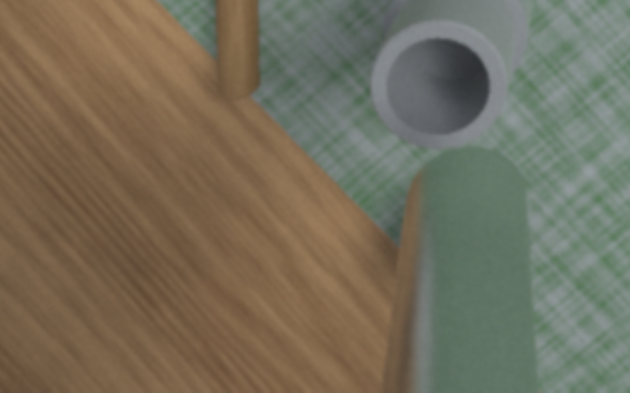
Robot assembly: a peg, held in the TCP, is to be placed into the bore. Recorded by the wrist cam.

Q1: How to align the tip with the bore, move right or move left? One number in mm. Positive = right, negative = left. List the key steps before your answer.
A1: Tip at [466, 199], bore at [438, 86]
Gap along the axis ≈ 20.8 mm
Pushed straight in, it lands at [485, 112]
Its miss has a component of 51.9 px right
Scale that way ≈ 6.41 px/mm
Offset = 51.9 / 6.41 = 8.1 mm
Final answer: -8.1
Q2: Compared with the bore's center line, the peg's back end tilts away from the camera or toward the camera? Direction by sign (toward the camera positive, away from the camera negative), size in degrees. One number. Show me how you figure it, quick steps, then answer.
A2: If it were straight, the peg would be seen about 36° from end-on
It's seen about 39° from end-on
Its back end leans 39 - 36 = 3° away from the camera, so its tip points toward the camera
Final answer: -3
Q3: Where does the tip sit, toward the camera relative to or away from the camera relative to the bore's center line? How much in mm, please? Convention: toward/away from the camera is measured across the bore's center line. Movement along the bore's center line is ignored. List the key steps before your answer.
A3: Tip at [466, 199], bore at [438, 86]
Gap along the axis ≈ 20.8 mm
Pushed straight in, it lands at [485, 112]
Its miss has a component of 15.3 px away from the camera
Scale that way ≈ 6.05 px/mm
Offset = 15.3 / 6.05 = 2.5 mm
Final answer: away, 2.5 mm
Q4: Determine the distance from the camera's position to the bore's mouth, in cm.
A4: 14.3 cm
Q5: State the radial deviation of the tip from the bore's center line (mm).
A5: 8.5 mm
